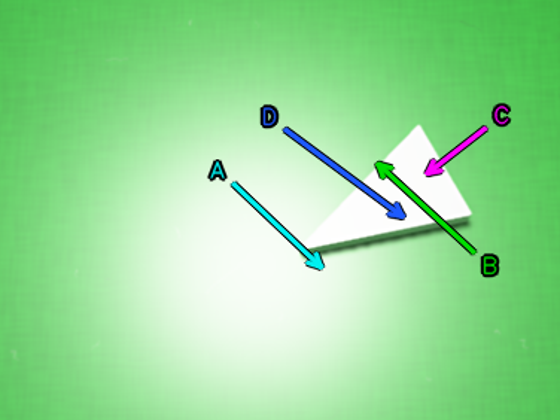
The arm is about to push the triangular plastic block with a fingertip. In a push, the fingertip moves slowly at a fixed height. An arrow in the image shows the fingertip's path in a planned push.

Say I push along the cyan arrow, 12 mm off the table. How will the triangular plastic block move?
It slides, and turns counterclockwise by about 15° (seen from above).
